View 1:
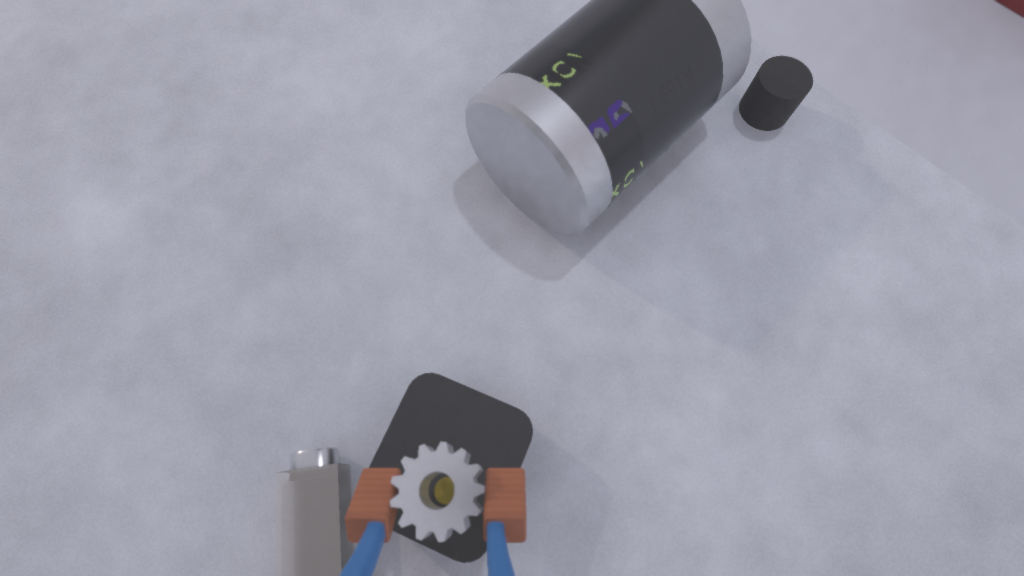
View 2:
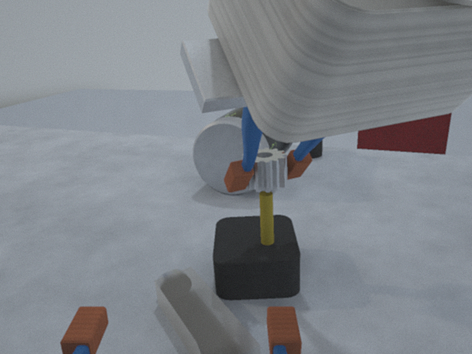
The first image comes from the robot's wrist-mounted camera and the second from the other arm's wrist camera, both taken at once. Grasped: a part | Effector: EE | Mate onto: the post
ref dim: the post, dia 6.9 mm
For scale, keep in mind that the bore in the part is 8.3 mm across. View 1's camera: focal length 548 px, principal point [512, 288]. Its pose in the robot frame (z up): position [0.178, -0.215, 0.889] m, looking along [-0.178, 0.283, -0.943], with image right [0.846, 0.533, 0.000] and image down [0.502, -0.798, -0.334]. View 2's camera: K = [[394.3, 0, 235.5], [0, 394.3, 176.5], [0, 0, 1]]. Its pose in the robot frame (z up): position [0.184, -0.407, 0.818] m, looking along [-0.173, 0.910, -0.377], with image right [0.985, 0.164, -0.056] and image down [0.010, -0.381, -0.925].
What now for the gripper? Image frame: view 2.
It's lined up and straight, so slide it straight on.
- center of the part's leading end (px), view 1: [444, 490]
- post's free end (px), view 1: [447, 490]
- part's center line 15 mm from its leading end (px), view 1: [436, 490]
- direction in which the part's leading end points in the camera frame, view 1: [0.00, 0.34, 0.94]
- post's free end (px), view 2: [266, 193]
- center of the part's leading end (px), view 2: [265, 183]
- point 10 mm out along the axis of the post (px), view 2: [265, 175]
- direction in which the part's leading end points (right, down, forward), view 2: [0.06, 0.93, 0.37]
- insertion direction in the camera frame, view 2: [0.06, 0.92, 0.38]
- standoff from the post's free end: 0.0054 m
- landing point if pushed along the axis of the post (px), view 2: [265, 193]
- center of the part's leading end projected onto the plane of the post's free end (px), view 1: [446, 489]
